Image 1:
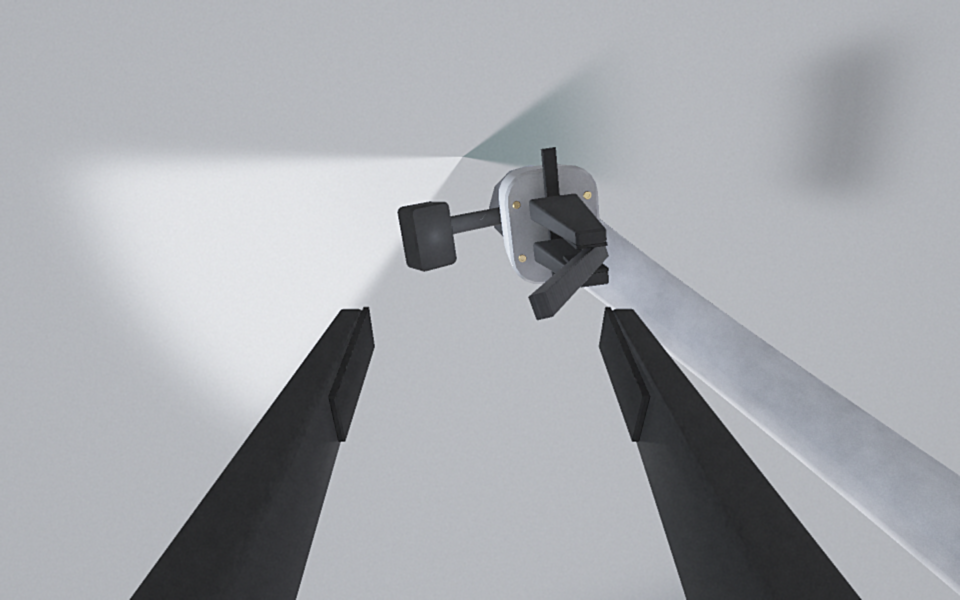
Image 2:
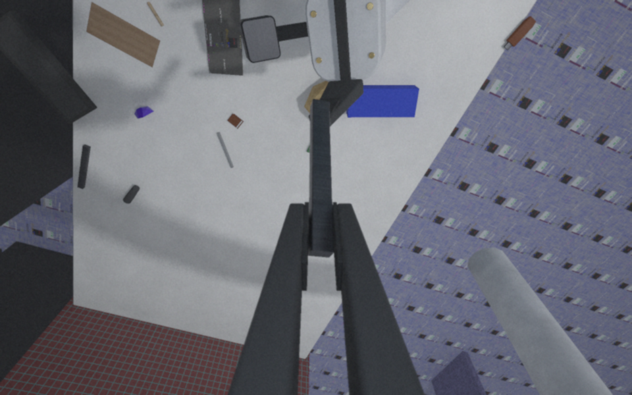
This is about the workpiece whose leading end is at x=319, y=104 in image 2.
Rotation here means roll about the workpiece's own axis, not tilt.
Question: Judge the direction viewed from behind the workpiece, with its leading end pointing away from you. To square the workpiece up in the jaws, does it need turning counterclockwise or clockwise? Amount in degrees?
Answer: Counterclockwise, 15 degrees
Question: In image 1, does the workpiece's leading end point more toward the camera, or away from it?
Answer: Toward
